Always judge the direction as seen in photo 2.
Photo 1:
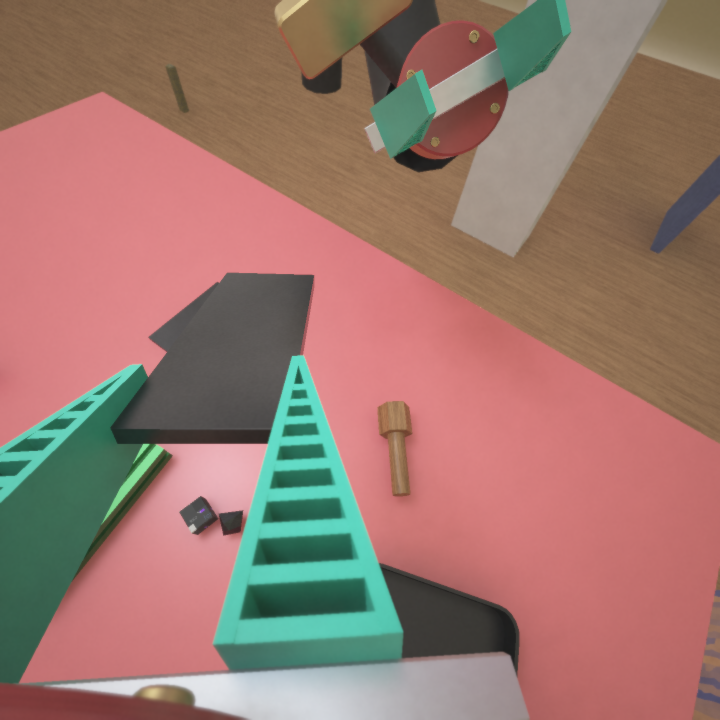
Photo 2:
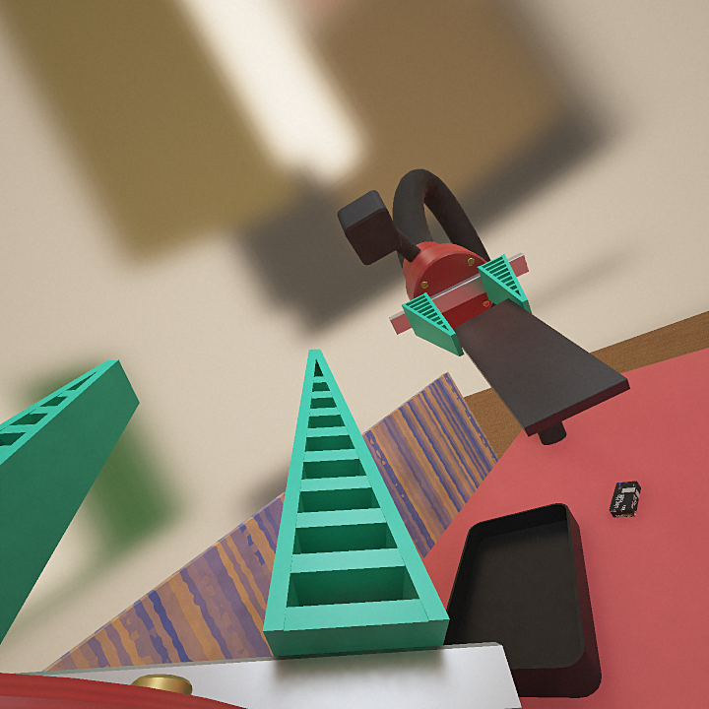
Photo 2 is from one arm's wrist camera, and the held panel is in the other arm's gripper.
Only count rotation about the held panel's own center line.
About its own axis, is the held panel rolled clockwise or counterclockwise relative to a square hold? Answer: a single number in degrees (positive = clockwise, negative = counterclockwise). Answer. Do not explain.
-5
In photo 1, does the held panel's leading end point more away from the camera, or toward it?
away
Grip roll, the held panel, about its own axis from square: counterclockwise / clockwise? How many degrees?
counterclockwise, 5°
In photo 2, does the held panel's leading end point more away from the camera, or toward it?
toward
